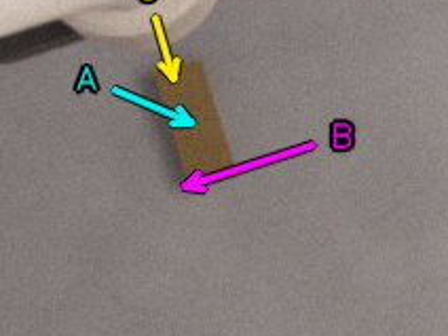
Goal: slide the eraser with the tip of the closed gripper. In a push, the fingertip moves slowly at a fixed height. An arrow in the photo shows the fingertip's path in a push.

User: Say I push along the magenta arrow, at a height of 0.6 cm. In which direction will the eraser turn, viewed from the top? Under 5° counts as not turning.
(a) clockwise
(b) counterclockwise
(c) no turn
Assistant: a

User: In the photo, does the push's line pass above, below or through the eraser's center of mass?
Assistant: Below it

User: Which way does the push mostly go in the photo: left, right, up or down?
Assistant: left

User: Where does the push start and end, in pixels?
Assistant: From [312, 145] to [185, 186]
